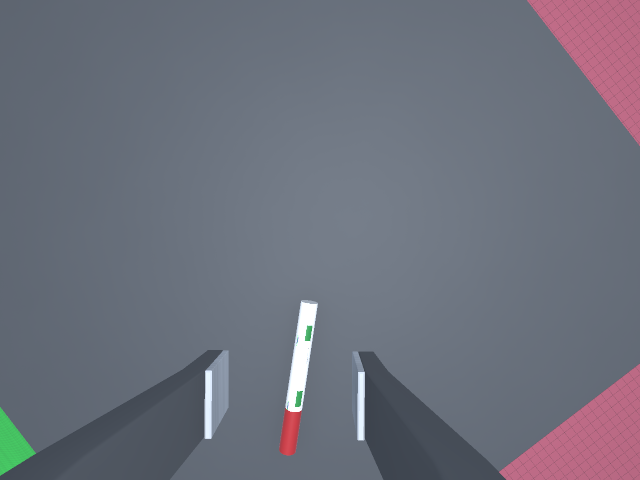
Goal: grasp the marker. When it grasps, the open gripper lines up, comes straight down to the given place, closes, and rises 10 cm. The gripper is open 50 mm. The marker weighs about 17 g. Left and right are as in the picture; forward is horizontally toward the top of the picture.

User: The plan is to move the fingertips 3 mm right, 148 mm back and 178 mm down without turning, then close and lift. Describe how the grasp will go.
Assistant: A finger hits the marker on the way in.

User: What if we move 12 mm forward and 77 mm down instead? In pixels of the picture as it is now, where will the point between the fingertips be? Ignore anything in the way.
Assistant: (301, 309)

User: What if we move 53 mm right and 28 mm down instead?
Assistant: (403, 355)
